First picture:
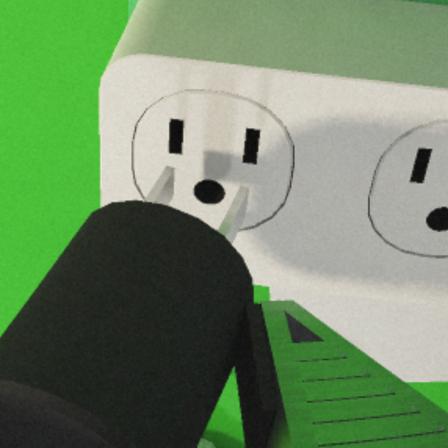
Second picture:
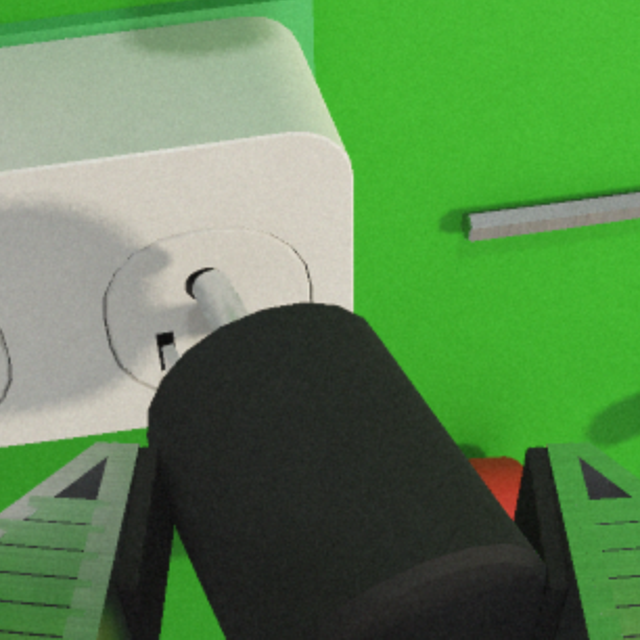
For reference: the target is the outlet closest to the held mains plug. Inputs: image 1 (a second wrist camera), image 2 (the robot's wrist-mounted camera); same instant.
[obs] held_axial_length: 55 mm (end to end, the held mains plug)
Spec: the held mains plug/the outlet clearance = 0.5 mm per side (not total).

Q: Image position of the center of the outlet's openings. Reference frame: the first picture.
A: (211, 165)
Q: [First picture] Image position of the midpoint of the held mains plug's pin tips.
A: (204, 212)
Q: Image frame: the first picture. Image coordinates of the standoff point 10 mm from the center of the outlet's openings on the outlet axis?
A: (202, 203)
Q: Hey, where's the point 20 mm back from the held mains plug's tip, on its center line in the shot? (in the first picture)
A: (159, 294)
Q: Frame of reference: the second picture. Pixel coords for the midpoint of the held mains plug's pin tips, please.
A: (213, 318)
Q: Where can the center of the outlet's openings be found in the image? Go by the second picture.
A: (210, 317)
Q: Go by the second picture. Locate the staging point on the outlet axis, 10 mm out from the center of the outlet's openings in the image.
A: (222, 370)
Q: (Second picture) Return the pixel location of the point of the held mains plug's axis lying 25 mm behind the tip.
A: (290, 459)
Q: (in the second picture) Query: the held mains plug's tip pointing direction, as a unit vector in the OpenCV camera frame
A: [-0.42, -0.45, 0.79]
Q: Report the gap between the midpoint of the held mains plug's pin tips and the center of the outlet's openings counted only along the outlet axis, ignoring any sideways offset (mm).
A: 6.0 mm
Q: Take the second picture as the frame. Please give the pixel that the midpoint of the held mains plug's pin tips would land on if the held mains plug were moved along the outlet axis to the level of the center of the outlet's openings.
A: (206, 287)
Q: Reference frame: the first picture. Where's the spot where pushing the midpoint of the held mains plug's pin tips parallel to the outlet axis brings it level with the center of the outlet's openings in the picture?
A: (209, 190)
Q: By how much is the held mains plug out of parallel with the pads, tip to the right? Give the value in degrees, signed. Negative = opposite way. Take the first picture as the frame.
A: 25
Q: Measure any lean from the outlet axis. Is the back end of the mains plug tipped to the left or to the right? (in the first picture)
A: left
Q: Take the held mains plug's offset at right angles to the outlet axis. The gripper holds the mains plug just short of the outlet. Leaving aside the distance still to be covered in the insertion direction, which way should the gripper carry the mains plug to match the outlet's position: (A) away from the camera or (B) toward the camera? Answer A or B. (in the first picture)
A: B
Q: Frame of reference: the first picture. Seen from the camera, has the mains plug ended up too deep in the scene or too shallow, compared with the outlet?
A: Too deep
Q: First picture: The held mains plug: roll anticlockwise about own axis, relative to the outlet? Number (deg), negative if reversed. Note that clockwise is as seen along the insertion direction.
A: -1
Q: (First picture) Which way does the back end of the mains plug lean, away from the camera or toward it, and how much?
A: Away from the camera, 2 degrees.
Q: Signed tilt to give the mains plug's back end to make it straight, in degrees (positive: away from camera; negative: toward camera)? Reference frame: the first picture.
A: -2°
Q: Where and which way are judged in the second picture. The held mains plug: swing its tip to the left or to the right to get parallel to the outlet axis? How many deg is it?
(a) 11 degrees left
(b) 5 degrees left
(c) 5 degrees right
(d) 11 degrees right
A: d
